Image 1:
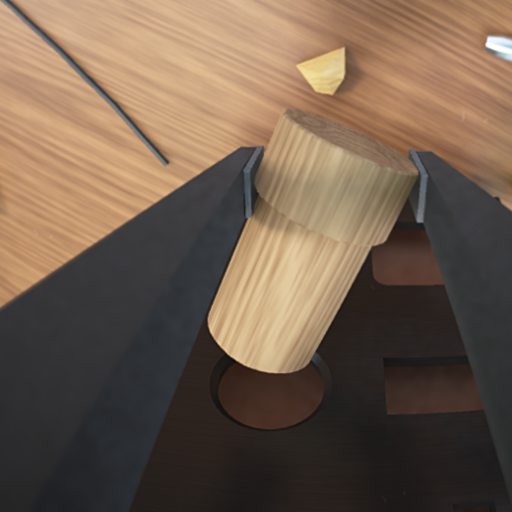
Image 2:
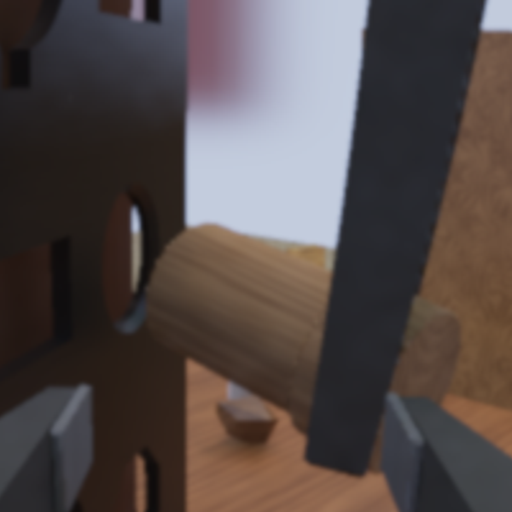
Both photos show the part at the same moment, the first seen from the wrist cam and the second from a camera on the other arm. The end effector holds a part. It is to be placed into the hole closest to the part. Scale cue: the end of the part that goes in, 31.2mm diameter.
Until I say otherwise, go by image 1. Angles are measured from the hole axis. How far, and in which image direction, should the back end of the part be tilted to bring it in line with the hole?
25° to the left
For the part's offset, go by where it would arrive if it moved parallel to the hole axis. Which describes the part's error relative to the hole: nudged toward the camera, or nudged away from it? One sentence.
It's nudged away from the camera.
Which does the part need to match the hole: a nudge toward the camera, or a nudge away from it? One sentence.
It needs a nudge toward the camera.
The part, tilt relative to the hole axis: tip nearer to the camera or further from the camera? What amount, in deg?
nearer, 8°
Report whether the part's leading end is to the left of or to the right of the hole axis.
left
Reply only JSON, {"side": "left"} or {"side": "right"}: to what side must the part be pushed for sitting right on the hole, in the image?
{"side": "right"}
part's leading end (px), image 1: (258, 339)
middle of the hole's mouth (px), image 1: (270, 381)
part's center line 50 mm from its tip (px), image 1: (331, 185)
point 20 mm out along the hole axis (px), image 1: (265, 336)
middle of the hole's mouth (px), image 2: (133, 258)
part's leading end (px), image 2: (187, 282)
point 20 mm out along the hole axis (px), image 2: (215, 263)
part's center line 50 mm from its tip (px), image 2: (365, 369)
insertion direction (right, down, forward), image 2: [-0.95, -0.10, 0.29]
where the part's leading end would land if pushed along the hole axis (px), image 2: (138, 279)
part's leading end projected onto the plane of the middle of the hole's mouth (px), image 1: (261, 365)
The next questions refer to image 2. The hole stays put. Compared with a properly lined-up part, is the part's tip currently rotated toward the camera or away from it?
The tip is rotated 20° away from the camera.
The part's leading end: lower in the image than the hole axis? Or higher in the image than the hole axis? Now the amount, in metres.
lower, 0.005 m
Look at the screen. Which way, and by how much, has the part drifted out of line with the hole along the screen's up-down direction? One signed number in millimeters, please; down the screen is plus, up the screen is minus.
+5 mm
